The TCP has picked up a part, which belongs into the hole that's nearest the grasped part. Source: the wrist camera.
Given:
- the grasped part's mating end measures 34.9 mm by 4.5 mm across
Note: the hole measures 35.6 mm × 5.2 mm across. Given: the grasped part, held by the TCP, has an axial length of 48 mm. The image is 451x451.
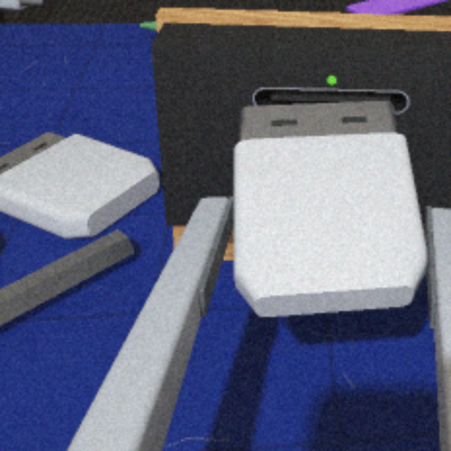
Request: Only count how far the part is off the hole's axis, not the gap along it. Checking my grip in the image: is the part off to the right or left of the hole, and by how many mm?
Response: Left, 3 mm

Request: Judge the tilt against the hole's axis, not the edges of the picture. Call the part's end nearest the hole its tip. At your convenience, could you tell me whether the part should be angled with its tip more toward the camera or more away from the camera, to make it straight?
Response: Away

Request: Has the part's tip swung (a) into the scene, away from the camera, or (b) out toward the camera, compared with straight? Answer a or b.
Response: b

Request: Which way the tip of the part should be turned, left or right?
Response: It should be turned to the right.

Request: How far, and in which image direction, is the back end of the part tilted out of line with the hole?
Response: 7° to the right

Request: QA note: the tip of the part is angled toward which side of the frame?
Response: Left
